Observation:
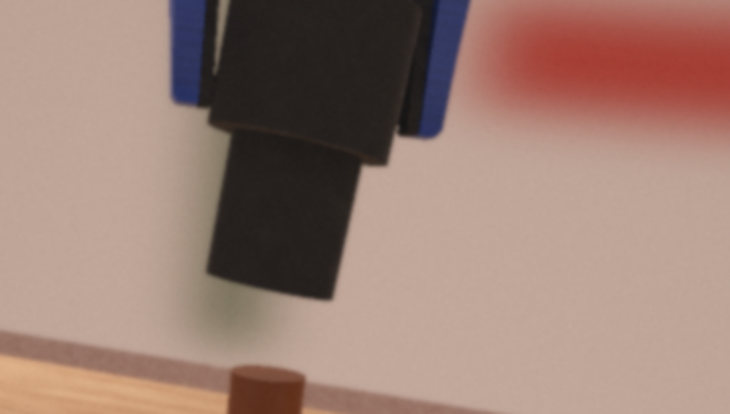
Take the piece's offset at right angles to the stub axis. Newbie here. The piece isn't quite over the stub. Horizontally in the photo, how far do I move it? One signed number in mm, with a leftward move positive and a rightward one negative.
-1 mm
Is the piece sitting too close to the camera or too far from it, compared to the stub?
Too close
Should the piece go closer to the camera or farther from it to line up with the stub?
Farther
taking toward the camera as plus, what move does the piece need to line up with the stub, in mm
-3 mm
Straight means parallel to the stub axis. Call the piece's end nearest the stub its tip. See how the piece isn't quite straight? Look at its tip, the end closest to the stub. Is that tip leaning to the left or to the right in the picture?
Left
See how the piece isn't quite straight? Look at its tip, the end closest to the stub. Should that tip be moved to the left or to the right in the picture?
Right
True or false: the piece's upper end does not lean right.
false
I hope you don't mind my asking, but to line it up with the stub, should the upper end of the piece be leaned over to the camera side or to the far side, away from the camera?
Camera side
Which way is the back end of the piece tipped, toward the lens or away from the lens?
Away from the lens
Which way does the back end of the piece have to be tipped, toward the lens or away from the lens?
Toward the lens
